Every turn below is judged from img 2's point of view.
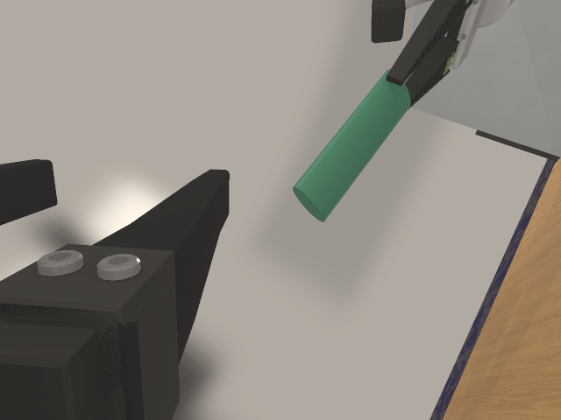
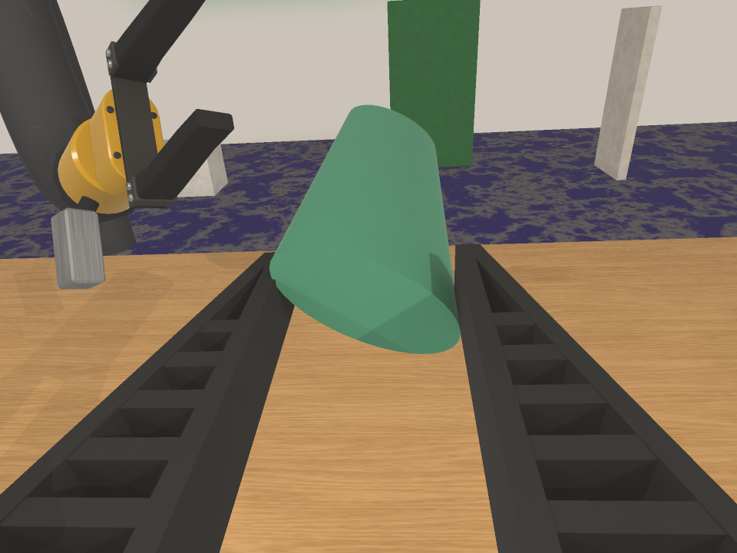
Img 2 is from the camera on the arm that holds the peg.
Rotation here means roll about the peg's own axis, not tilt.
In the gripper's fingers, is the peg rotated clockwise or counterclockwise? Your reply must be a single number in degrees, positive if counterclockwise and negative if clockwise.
-29
